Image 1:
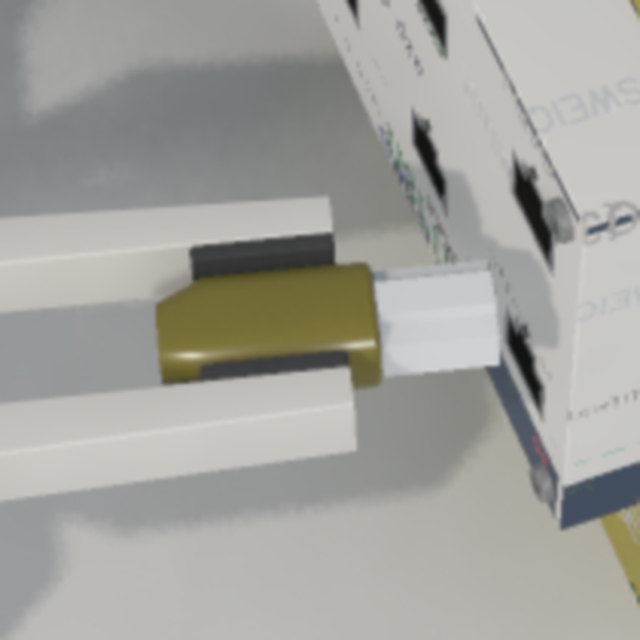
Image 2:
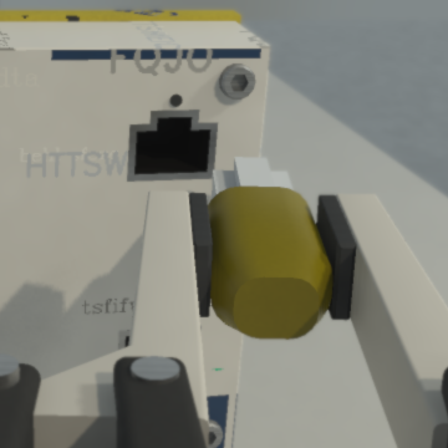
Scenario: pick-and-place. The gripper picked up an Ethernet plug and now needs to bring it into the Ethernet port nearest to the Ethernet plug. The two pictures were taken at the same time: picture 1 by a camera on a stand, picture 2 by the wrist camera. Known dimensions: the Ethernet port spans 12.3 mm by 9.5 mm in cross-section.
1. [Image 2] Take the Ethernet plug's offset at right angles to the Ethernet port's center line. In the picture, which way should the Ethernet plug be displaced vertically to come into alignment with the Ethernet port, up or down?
Up
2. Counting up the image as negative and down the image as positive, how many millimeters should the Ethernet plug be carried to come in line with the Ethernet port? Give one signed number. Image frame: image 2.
-4 mm
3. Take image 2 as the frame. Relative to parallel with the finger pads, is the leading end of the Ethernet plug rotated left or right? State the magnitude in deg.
0.0°
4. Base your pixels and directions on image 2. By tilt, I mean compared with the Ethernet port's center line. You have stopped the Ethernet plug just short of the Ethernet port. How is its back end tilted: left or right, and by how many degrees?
Left, 14.1°
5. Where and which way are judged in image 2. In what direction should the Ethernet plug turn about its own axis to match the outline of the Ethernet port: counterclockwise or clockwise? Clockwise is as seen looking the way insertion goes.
clockwise
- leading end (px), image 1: (494, 312)
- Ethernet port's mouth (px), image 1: (532, 212)
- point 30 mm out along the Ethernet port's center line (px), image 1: (310, 282)
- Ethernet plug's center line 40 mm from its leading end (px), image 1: (176, 344)
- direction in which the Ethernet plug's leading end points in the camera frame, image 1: [0.99, -0.10, 0.07]
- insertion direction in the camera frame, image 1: [0.93, -0.30, 0.20]
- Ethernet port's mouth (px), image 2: (172, 151)
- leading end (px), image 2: (248, 189)
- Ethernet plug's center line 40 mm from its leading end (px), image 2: (274, 300)
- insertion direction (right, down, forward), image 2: [-0.22, -0.37, 0.90]
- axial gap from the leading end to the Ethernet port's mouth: 9 mm
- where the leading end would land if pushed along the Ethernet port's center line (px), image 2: (230, 170)
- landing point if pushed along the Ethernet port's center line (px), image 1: (562, 290)
